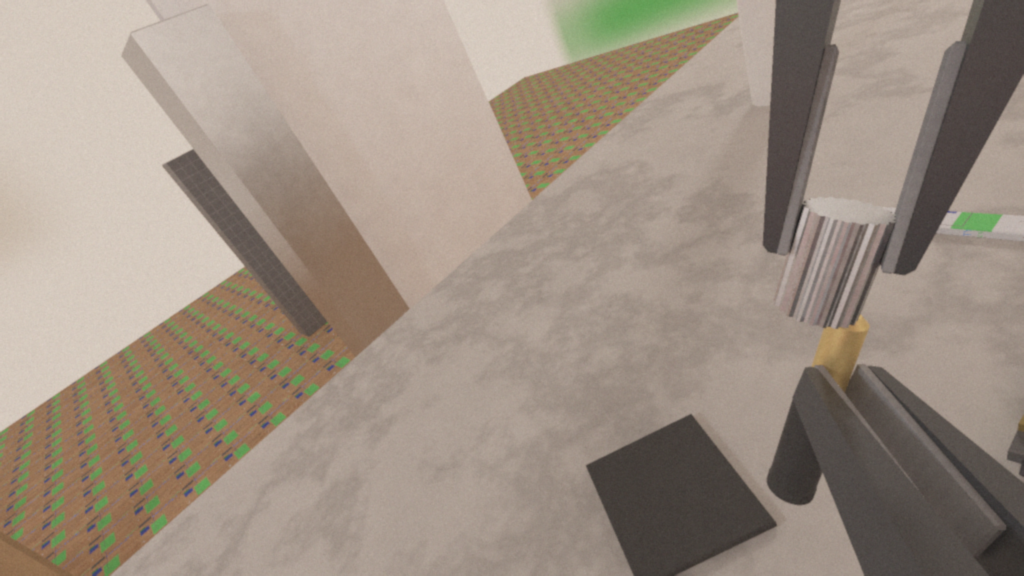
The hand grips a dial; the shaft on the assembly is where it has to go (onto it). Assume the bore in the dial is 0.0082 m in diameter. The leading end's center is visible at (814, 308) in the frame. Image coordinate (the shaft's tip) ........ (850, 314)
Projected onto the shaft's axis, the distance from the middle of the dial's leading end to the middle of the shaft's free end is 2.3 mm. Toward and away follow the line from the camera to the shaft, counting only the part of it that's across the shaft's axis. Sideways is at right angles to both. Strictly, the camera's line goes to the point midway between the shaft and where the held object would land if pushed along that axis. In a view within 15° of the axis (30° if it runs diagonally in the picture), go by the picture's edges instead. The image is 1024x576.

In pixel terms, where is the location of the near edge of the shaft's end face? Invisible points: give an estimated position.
(849, 318)

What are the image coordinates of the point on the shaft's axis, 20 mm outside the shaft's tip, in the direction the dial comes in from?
(880, 229)

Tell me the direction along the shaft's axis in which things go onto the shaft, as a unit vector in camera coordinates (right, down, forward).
[0.04, 0.87, 0.49]

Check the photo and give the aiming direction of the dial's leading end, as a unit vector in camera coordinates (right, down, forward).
[-0.01, 0.88, 0.48]

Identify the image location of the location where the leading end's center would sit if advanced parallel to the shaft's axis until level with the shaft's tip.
(811, 317)

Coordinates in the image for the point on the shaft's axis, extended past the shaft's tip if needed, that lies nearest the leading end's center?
(853, 305)

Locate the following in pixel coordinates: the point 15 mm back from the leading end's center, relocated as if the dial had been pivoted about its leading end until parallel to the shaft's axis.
(834, 244)

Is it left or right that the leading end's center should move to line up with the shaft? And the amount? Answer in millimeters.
right, 6.7 mm

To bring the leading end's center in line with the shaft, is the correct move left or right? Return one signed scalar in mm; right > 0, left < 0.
+6.7

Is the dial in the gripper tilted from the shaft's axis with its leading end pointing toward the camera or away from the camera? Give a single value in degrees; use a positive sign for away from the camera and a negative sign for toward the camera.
-2.1

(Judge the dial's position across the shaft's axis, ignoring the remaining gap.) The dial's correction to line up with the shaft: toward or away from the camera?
Away
